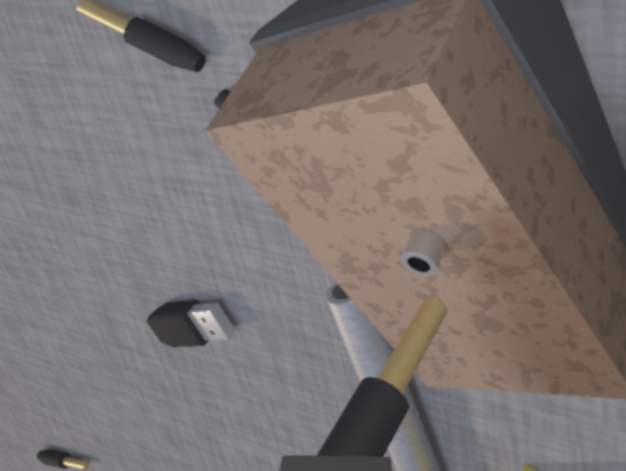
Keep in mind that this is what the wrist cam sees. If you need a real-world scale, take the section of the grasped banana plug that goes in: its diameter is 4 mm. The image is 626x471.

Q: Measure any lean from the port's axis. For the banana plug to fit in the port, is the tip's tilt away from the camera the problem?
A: Yes
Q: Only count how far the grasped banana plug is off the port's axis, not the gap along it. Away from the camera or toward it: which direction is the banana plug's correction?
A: Away from the camera.
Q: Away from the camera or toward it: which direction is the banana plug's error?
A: Toward the camera.
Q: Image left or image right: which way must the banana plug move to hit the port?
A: Image left
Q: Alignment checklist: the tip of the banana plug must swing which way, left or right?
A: left
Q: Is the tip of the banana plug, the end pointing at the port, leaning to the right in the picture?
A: Yes
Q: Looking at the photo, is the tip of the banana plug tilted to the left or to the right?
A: To the right.
